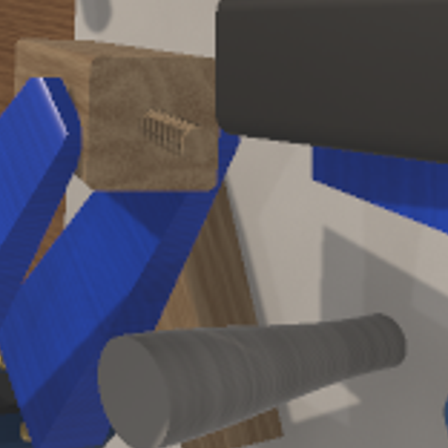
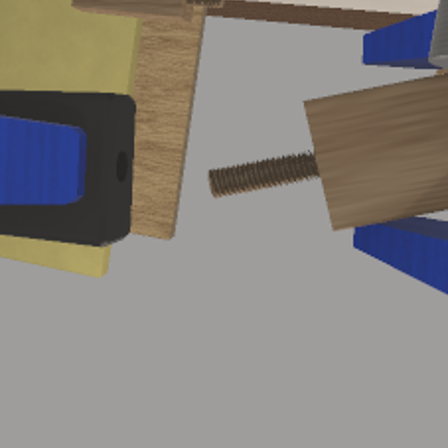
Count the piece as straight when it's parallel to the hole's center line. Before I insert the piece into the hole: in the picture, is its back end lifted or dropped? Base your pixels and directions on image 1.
Lifted

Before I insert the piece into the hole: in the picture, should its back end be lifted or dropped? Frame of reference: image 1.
Dropped

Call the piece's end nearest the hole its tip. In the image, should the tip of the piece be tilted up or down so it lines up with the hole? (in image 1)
up

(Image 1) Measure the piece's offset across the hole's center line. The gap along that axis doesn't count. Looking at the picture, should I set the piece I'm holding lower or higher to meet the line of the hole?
higher

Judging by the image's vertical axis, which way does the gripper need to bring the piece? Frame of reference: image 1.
Up

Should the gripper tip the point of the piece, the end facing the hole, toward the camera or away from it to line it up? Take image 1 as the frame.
Away from it

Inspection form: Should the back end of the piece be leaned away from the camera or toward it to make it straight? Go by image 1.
The back end should be leaned 15° toward the camera.
